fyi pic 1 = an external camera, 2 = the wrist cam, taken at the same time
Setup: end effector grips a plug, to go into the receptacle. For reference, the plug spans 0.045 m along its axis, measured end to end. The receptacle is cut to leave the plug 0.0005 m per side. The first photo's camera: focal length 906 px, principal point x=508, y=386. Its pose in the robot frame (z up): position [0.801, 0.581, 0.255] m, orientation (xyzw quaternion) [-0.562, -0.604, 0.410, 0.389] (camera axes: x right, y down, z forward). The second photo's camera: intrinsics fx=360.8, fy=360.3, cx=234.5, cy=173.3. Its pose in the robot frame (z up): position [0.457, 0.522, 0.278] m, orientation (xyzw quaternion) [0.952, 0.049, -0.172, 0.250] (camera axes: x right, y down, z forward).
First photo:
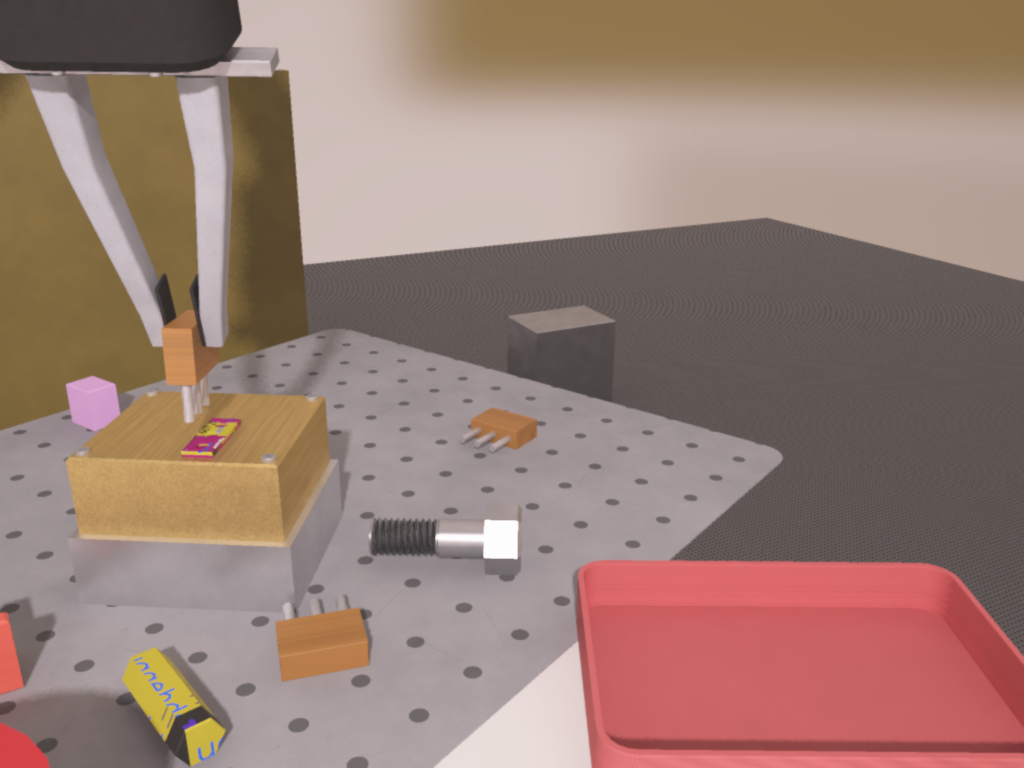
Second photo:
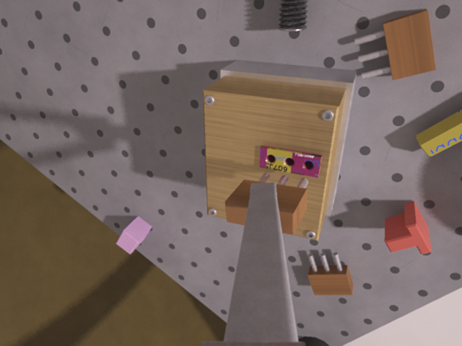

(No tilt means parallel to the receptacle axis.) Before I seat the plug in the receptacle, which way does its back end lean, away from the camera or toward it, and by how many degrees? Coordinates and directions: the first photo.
Away from the camera, by 3.6 degrees.

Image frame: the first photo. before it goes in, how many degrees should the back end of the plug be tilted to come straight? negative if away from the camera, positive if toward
+3.6°

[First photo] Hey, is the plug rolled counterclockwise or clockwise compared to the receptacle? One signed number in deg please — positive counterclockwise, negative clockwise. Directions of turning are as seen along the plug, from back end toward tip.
5.6

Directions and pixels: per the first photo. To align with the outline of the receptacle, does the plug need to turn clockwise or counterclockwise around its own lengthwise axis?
clockwise

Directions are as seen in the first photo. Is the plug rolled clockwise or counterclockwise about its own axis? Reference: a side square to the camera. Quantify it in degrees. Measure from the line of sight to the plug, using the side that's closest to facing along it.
clockwise, 17.7°

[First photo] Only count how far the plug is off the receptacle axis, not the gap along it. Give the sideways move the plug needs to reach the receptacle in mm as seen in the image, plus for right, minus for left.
+5.3 mm

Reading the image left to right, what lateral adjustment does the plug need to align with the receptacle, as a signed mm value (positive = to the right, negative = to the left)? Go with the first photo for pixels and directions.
+5.3 mm
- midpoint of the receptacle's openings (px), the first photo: x=212, y=434
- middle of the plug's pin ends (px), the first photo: x=197, y=412
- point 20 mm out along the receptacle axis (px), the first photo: x=207, y=395
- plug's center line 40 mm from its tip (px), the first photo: x=190, y=329
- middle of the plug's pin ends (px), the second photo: x=285, y=178
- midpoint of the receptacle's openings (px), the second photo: x=289, y=162
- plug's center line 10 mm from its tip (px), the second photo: x=279, y=186
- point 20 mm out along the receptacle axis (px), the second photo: x=281, y=177
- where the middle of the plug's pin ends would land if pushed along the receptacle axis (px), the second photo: x=289, y=170
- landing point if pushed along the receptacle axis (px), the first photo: x=200, y=434
